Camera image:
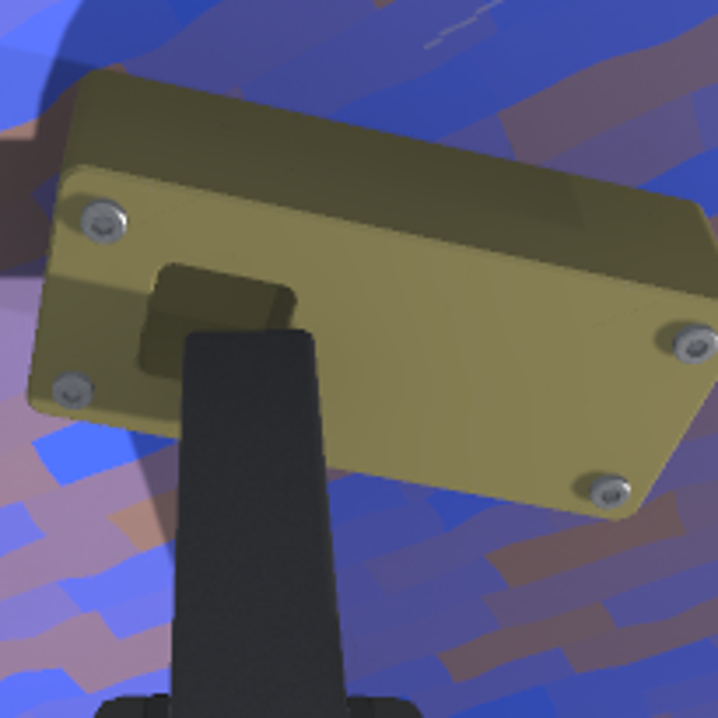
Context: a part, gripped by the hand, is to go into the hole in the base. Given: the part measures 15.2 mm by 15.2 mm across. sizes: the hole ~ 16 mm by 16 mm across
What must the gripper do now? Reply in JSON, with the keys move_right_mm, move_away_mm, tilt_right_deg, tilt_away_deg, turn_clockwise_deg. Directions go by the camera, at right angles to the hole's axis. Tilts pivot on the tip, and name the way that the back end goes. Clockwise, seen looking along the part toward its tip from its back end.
{"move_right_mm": -4.2, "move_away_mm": -6.3, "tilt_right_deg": -1, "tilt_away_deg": 2, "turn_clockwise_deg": 14}
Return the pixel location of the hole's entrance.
(214, 333)
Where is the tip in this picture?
(249, 380)
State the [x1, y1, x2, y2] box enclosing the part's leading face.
[190, 331, 307, 426]
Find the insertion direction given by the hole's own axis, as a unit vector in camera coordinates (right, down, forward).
[0.02, -0.71, 0.71]
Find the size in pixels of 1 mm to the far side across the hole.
7.1
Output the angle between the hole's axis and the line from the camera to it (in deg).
35.4
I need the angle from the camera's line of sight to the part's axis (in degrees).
35.1
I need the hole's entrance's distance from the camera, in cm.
15.8 cm
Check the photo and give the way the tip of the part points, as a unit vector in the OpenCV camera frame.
[0.00, -0.68, 0.73]
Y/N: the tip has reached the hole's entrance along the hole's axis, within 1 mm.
yes
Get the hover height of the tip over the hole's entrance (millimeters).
0.5
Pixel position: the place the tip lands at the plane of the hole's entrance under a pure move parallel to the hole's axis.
(249, 377)
